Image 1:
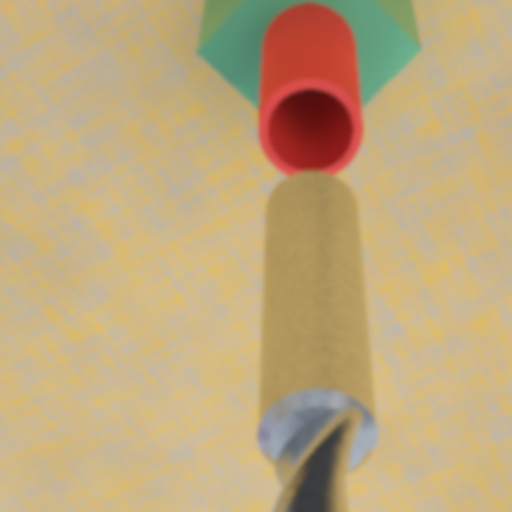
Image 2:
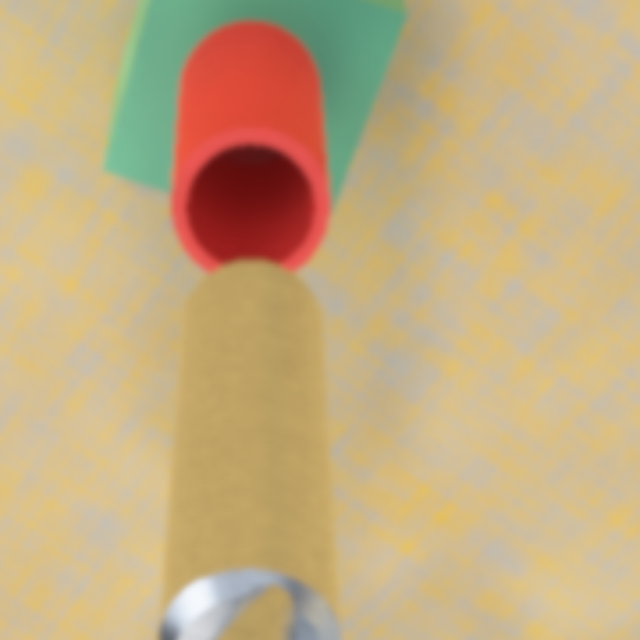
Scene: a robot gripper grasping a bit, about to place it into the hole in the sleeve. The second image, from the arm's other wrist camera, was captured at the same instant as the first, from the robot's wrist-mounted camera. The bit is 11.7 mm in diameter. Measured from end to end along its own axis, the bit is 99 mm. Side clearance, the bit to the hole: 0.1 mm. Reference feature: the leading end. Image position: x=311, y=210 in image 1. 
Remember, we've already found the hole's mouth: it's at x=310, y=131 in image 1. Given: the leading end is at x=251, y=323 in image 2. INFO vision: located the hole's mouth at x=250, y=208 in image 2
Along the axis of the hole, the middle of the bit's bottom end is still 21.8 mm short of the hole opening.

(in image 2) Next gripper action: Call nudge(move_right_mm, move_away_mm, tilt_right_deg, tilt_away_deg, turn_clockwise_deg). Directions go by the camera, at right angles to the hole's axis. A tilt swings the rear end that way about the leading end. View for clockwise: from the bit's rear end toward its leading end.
nudge(0.0, 0.0, 0, 0, 0)
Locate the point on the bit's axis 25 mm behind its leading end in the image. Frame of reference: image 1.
x=314, y=327
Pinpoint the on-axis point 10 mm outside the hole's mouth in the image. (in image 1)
x=311, y=165
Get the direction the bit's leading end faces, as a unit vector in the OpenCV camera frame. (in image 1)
[-0.01, -0.71, 0.70]
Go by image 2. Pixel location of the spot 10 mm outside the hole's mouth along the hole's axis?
x=251, y=258
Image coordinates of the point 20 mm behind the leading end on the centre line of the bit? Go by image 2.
x=251, y=452
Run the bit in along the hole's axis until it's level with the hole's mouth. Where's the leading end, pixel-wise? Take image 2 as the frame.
x=251, y=209
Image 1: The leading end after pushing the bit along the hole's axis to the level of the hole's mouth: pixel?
x=310, y=130
